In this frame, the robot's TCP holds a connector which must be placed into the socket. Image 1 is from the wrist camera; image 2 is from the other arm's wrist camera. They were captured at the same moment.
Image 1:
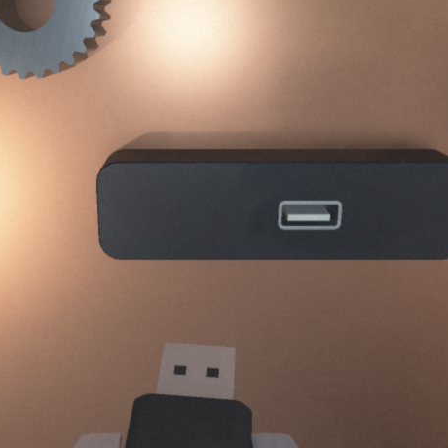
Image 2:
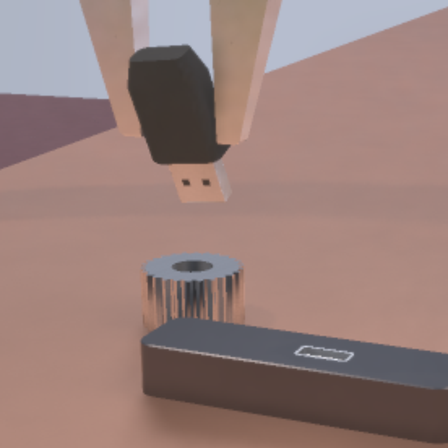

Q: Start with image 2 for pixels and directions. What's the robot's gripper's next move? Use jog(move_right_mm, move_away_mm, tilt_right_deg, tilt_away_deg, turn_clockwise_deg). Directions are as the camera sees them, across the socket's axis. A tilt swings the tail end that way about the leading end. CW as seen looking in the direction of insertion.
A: jog(28.3, 0.5, 14, 17, 0)
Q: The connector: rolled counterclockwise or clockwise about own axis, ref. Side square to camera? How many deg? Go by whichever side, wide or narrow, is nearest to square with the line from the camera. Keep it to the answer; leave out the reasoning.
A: 33° clockwise
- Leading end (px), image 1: (199, 352)
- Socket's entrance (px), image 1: (309, 214)
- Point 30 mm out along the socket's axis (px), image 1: (341, 265)
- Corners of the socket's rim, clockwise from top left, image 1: (282, 203), (338, 203), (337, 226), (281, 226)
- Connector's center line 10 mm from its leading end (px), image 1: (194, 402)
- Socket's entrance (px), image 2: (324, 353)
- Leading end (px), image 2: (206, 198)
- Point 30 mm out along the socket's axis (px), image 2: (325, 237)
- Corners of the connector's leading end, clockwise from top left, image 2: (188, 193), (232, 192), (225, 203), (180, 203)
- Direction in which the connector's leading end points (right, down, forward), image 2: [0.21, 0.78, 0.59]
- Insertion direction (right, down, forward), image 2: [-0.01, 0.94, 0.34]
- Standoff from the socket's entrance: 40.0 mm
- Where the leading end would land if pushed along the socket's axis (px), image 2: (211, 355)
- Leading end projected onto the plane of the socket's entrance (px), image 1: (196, 263)
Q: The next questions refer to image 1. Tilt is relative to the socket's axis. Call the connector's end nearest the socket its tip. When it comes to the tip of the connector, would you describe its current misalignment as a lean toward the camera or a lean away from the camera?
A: Toward
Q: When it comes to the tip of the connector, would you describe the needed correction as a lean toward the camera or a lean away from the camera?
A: Away
